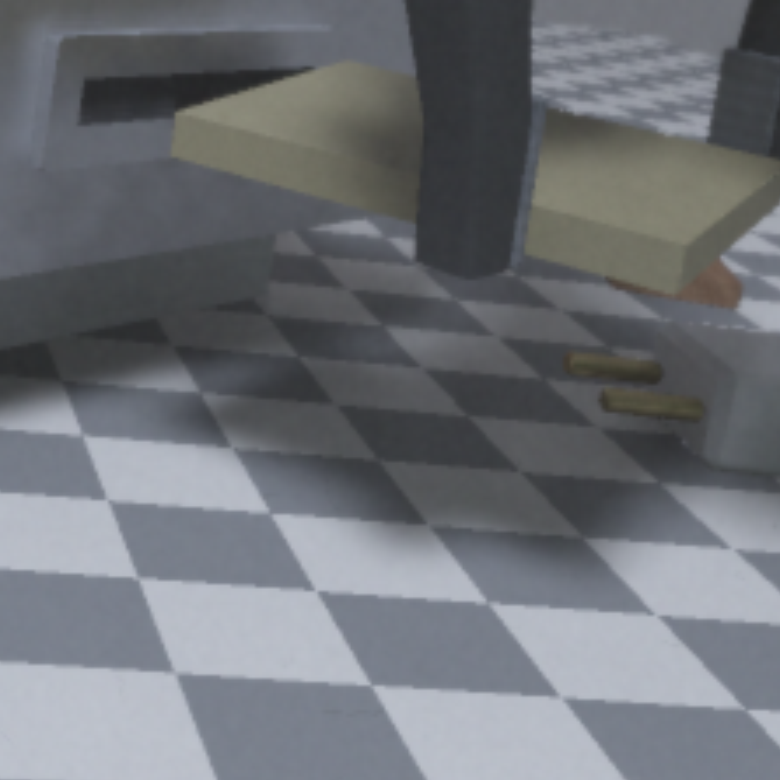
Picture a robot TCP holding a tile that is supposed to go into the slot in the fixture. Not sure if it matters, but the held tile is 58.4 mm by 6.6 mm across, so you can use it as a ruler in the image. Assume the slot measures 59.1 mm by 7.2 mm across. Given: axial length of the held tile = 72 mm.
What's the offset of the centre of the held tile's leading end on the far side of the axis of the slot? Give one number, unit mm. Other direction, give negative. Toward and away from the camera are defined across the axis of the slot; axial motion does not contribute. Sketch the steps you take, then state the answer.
Leading end at [264, 104], slot at [204, 94]
Gap along the axis ≈ 12.7 mm
Pushed straight in, it lands at [201, 85]
Its miss has a component of 4.6 px nearer to the camera
Scale that way ≈ 3.74 px/mm
Offset = 4.6 / 3.74 = 1.2 mm
Final answer: -1.2

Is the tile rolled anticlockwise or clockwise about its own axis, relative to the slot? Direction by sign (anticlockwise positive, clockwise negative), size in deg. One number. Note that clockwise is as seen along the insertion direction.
3

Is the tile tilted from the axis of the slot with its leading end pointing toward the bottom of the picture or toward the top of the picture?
Down

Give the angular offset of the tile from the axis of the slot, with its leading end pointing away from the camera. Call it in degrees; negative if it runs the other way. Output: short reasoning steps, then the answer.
Leading end at [264, 104]
50 mm back along its center line: [579, 183]
If it were straight, that would be at [554, 187]
The difference has a component of 28.7 px further from the camera
At about 3.2 px/mm, that's 28.7 / 3.2 = 9.0 mm
Its tail end leans asin(9.0 / 50) = 10° that way, so its leading end points nearer to the camera
Final answer: -10

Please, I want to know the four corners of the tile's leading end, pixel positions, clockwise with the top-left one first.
[175, 111], [346, 60], [340, 97], [169, 155]

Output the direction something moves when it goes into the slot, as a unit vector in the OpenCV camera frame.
[-0.71, -0.23, 0.66]

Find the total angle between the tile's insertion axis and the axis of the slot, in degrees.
11
